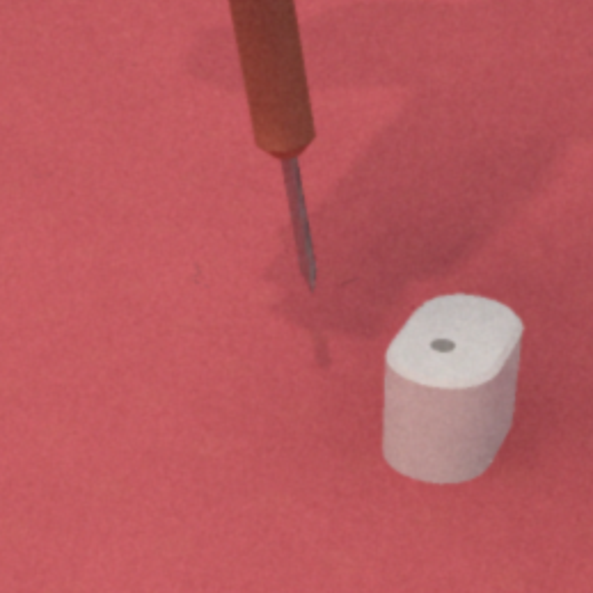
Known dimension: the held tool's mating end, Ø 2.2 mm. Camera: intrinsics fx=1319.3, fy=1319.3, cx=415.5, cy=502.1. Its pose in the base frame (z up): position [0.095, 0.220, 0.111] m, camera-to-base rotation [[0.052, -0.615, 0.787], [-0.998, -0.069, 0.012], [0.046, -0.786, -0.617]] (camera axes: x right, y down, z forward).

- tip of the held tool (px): (312, 292)
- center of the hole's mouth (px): (442, 345)
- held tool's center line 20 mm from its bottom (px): (288, 153)
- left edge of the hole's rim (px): (429, 344)
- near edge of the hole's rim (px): (443, 352)
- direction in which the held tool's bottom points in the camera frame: [0.11, 0.79, 0.60]
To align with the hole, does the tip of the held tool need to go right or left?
right
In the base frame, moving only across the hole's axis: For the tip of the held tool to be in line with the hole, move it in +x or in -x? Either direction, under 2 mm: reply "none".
-x
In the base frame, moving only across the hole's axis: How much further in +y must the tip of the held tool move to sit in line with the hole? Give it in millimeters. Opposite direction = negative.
-18.2
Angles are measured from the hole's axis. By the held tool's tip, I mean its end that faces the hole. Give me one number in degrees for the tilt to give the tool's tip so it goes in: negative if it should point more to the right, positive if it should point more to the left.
+9°
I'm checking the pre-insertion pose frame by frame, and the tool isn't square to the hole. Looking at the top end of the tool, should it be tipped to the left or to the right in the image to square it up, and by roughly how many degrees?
To the right, about 9°
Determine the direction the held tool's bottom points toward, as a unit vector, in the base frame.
[0.00, -0.15, -0.99]
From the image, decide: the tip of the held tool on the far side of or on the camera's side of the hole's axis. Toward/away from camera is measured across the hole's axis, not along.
far side
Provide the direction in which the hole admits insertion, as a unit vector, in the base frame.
[0.00, 0.00, -1.00]
